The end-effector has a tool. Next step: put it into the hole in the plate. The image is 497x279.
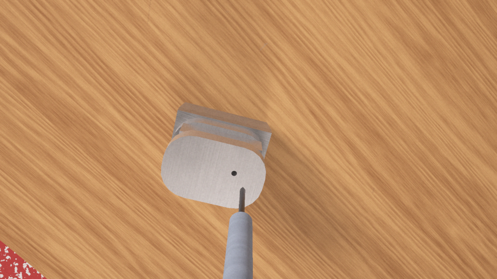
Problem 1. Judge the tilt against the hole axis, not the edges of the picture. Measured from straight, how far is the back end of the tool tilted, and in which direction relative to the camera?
4°, toward the camera

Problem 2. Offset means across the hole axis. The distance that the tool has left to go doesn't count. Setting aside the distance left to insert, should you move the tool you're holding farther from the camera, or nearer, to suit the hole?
Farther

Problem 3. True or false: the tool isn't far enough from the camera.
True

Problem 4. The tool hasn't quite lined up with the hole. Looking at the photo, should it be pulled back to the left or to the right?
It should be pulled back to the left.

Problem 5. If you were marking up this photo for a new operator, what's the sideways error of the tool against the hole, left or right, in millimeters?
Right, 3.6 mm
